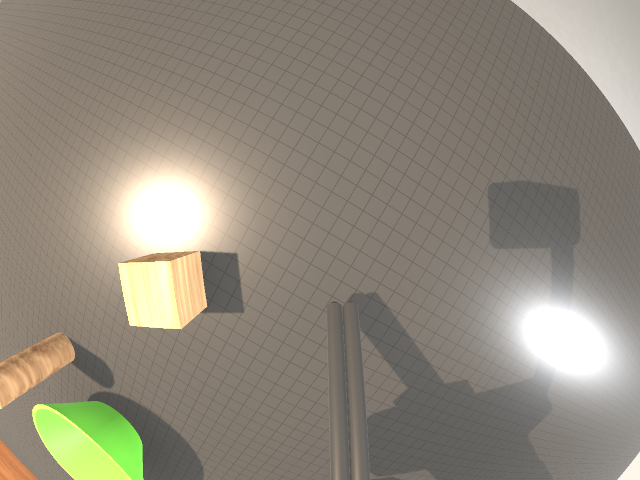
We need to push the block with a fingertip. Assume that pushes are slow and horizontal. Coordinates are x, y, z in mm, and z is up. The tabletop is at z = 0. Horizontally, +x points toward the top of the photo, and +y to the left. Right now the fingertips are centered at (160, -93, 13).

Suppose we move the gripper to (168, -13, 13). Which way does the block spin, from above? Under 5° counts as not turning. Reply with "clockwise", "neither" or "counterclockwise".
neither

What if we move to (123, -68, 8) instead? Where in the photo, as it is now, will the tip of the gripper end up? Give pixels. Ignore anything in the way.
(288, 369)

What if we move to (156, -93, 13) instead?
(341, 313)

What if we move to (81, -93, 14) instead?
(337, 435)

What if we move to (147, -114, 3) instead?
(380, 323)
